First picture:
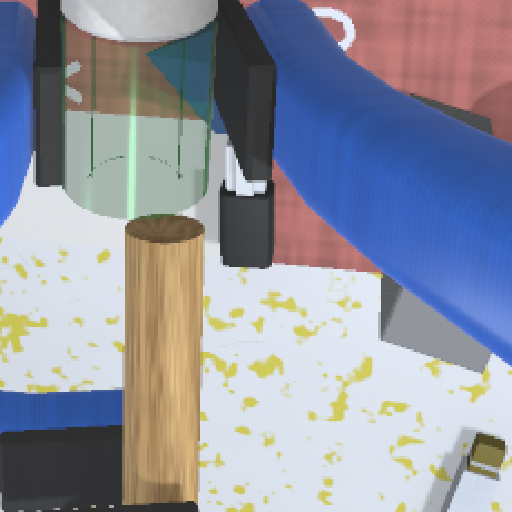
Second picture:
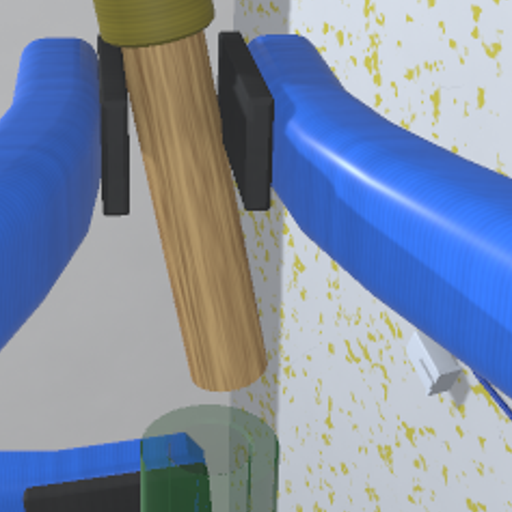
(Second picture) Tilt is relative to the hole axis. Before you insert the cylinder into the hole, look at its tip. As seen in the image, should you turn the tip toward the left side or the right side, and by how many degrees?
The left side, 11 degrees
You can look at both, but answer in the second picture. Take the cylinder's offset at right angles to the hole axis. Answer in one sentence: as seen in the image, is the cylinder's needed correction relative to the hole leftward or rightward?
Its needed correction is leftward.
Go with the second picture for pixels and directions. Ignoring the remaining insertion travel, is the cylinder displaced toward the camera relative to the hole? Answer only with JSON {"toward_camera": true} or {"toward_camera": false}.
{"toward_camera": false}
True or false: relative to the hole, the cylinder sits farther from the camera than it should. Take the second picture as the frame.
True
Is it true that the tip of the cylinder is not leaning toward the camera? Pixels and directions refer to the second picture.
Yes
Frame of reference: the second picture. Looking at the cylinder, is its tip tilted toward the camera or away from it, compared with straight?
away
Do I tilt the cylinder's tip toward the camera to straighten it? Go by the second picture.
Yes.
